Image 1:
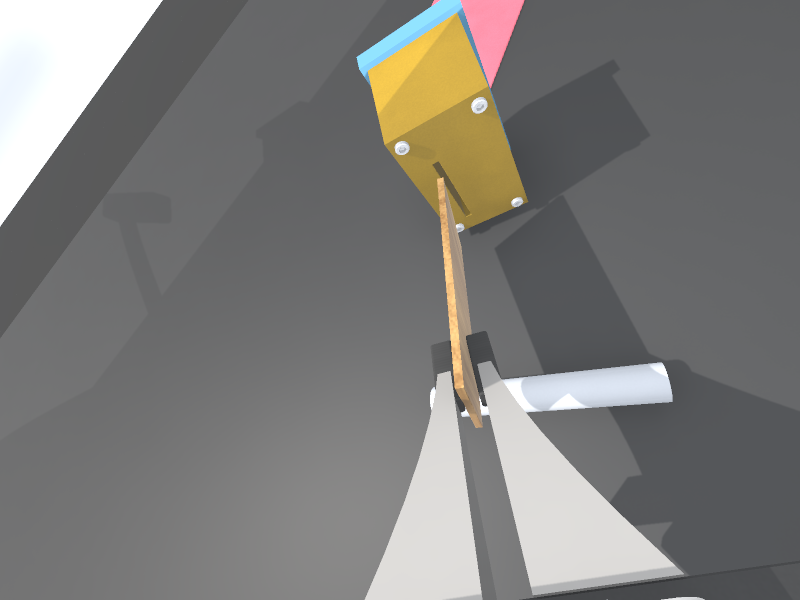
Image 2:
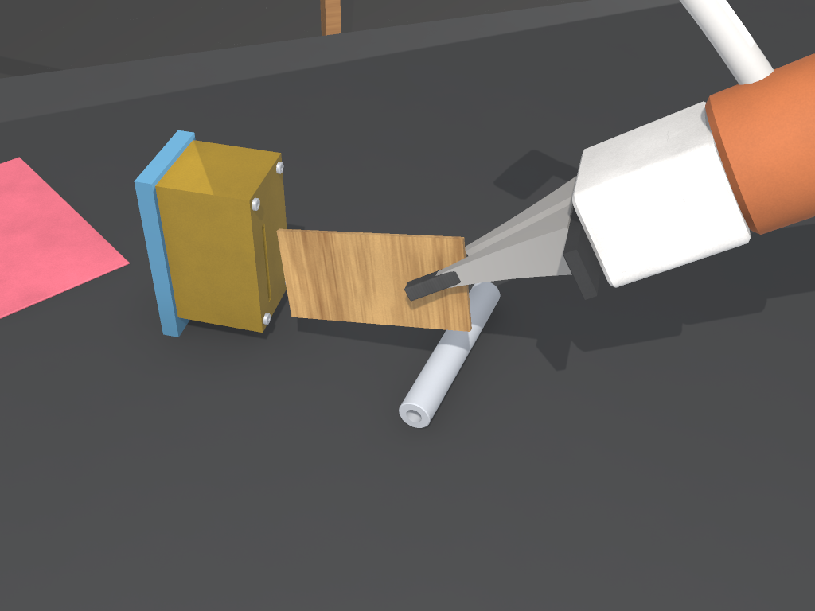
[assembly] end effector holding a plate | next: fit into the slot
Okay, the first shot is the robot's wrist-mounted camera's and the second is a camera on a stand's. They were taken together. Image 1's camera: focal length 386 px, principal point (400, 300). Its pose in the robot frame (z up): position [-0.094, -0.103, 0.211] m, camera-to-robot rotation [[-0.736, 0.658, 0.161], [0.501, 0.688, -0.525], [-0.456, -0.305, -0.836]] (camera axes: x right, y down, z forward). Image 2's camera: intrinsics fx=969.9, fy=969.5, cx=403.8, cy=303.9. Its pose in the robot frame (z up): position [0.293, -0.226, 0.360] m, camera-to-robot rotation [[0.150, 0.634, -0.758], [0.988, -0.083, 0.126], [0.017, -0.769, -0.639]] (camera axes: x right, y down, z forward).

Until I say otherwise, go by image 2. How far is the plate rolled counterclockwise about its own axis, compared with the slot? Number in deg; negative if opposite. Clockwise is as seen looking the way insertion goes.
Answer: -11.3
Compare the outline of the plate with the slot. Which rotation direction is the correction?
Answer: Counterclockwise
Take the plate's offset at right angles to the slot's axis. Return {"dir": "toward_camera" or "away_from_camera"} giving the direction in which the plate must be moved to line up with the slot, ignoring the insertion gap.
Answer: {"dir": "away_from_camera"}
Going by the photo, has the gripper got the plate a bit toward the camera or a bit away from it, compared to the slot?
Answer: A bit toward the camera, 3.9 mm.
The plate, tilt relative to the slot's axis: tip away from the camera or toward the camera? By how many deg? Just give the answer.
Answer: Away, 11.5°
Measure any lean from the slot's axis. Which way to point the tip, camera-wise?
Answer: Toward the camera.
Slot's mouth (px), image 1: (453, 192)
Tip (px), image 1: (450, 215)
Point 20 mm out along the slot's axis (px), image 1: (463, 223)
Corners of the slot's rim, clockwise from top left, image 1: (432, 164), (438, 161), (471, 214), (466, 216)
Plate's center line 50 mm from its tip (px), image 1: (458, 297)
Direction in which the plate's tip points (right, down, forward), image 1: [0.00, -0.84, 0.55]
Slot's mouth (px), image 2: (266, 263)
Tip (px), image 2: (285, 273)
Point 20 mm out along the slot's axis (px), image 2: (302, 269)
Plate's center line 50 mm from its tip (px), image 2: (373, 279)
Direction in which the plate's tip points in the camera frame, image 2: [-0.93, -0.07, 0.37]
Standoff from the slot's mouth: 12.1 mm
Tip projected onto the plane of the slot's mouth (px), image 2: (263, 270)
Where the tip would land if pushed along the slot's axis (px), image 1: (444, 196)
